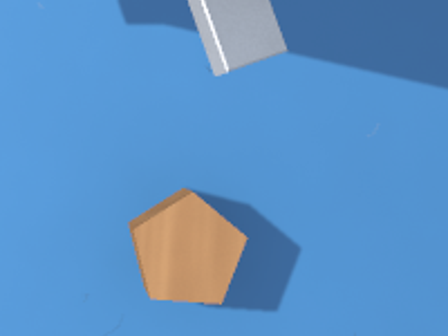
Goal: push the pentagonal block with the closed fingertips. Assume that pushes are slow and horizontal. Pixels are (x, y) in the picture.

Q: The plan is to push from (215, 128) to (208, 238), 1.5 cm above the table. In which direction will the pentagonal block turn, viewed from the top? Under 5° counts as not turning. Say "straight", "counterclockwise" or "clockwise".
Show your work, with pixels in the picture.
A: In the picture, it goes mostly down.
The center of mass is at (184, 247).
The push's line passes right of the center of mass.
Pushing down, right of the center of mass, turns it clockwise.
Answer: clockwise
